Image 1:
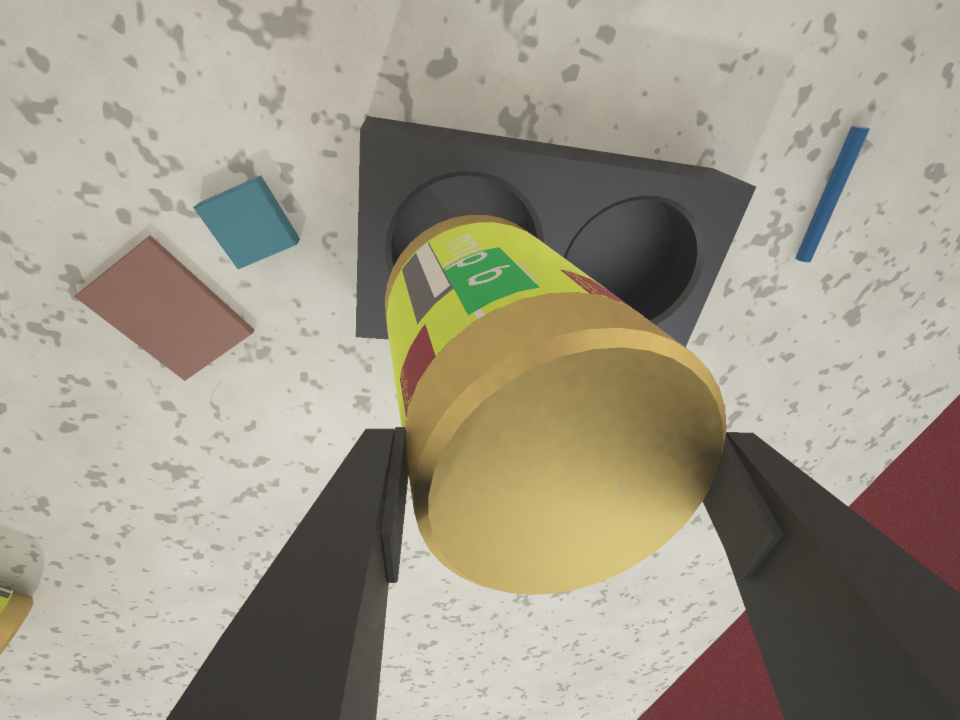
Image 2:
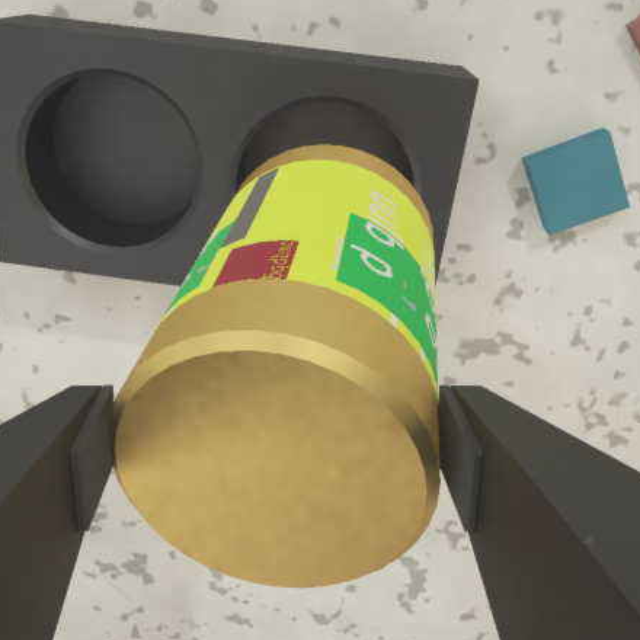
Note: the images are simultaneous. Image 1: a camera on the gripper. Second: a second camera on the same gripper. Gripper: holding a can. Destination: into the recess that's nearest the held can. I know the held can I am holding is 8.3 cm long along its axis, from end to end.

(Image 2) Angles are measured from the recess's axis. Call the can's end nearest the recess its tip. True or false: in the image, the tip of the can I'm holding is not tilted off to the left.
True
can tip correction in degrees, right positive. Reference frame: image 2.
-5
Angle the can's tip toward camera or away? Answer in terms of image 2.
away
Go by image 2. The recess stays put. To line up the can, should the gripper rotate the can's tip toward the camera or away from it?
Rotate the tip 6° away from the camera.
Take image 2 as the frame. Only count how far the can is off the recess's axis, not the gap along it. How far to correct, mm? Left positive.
2.1 mm
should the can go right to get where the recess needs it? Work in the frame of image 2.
no
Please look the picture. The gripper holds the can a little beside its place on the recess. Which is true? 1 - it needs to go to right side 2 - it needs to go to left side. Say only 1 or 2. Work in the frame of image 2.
2
